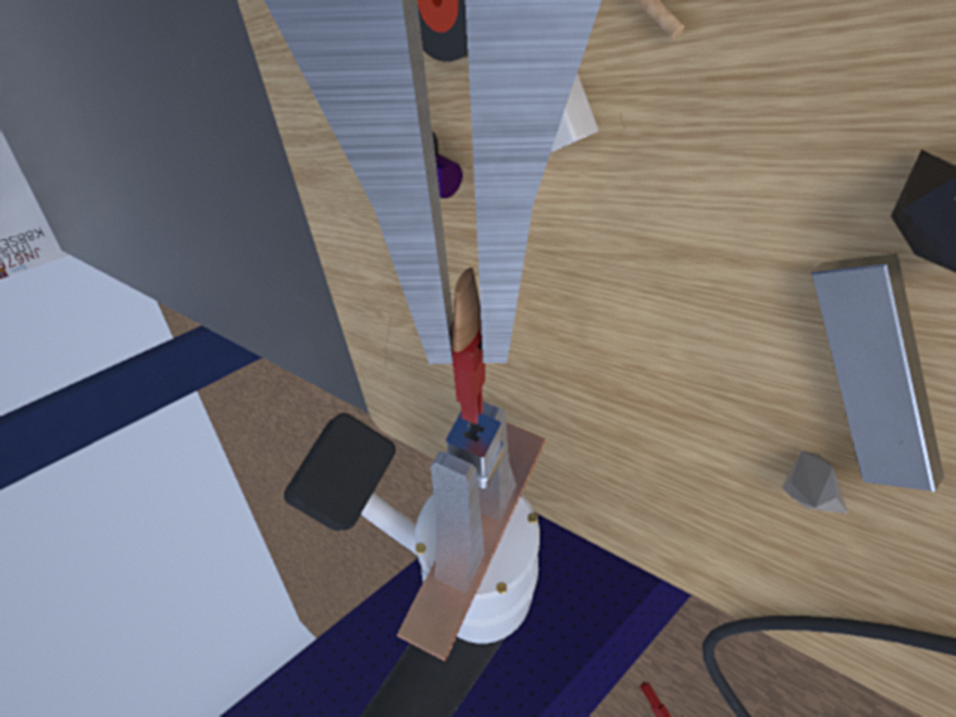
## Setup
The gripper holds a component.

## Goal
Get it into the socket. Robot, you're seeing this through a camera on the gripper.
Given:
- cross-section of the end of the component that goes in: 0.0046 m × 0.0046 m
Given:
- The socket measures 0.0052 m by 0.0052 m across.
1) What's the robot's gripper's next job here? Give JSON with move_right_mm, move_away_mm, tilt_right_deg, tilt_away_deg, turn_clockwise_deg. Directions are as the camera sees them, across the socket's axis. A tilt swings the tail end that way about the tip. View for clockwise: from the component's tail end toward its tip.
{"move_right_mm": -0.1, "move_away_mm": -0.1, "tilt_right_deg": 0, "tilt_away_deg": 0, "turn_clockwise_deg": 0}

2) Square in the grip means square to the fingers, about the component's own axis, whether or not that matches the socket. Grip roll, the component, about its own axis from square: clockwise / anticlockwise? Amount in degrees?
25.5° clockwise

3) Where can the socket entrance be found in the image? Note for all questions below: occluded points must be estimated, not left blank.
x=473, y=431

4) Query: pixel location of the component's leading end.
x=472, y=414

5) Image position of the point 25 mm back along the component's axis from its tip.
x=470, y=374

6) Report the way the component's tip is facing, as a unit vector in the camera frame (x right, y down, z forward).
[0.02, 0.48, 0.88]

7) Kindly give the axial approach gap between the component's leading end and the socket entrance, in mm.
12

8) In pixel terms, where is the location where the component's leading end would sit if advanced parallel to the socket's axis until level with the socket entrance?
x=473, y=431
